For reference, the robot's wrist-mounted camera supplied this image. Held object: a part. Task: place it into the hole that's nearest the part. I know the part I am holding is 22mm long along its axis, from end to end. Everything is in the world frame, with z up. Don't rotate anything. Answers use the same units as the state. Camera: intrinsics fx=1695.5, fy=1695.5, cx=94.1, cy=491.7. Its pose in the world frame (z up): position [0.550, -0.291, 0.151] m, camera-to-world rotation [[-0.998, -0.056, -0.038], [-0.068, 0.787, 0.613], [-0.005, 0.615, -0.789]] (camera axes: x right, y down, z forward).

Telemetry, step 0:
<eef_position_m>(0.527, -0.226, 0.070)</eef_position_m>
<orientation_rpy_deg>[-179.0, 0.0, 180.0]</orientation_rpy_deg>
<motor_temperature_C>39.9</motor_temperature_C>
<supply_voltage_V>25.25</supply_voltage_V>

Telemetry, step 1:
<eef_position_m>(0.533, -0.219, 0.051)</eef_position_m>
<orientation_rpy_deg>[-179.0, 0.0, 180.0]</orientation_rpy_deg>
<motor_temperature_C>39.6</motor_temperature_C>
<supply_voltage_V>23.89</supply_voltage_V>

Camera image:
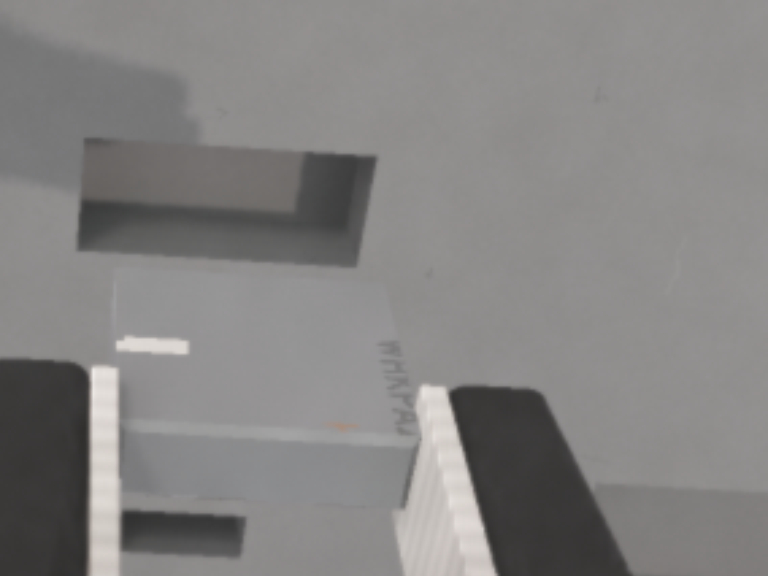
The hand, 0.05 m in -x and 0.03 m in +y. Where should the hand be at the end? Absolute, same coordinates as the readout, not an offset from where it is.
(0.483, -0.189, 0.051)
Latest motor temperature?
39.6 C
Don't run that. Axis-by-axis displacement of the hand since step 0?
(0.006, 0.007, -0.019)
